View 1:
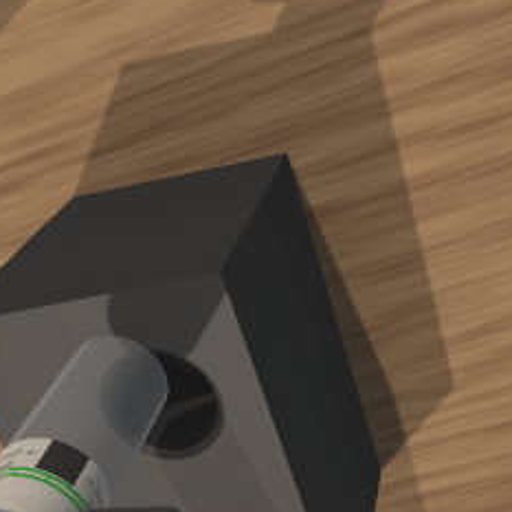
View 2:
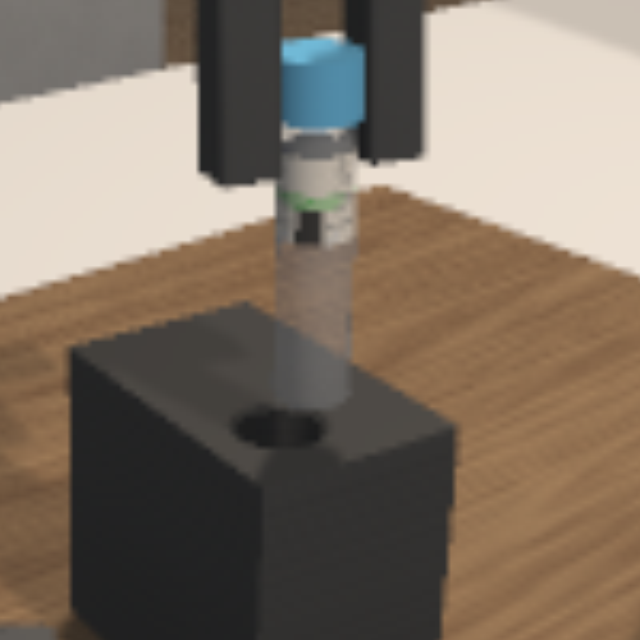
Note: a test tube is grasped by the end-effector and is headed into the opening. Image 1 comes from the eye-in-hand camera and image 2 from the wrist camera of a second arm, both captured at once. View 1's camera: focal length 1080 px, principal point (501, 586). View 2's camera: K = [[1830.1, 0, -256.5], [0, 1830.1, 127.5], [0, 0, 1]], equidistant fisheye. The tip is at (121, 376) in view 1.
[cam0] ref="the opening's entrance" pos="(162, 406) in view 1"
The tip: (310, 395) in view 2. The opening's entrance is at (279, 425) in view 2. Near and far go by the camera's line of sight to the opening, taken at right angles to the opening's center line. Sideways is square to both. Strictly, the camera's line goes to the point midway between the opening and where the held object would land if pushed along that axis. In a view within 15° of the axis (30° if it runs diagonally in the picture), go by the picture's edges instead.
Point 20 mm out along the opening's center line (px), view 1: (119, 487)
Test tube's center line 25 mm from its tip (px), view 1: (52, 486)
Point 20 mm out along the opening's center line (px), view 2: (282, 302)
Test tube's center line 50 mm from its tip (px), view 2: (316, 61)
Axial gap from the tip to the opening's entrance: 8.2 mm
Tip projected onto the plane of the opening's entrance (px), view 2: (309, 446)
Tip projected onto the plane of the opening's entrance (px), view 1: (140, 347)
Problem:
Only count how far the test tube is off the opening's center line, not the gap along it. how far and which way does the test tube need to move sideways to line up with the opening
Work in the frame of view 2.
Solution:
4.6 mm left
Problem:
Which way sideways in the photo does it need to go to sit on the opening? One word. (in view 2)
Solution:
left
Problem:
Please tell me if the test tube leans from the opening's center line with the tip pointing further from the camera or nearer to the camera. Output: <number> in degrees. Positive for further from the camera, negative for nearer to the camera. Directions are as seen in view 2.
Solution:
0
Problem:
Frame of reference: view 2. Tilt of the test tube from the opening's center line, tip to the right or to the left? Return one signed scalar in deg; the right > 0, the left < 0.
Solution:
0
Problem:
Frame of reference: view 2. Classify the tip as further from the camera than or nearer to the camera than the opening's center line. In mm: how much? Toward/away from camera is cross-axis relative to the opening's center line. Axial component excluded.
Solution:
Nearer, 6.8 mm
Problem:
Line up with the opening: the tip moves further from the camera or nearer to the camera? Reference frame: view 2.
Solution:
Further
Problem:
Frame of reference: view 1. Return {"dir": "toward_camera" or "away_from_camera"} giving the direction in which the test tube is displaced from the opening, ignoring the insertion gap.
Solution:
{"dir": "toward_camera"}
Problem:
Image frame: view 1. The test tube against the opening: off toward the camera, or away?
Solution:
toward the camera
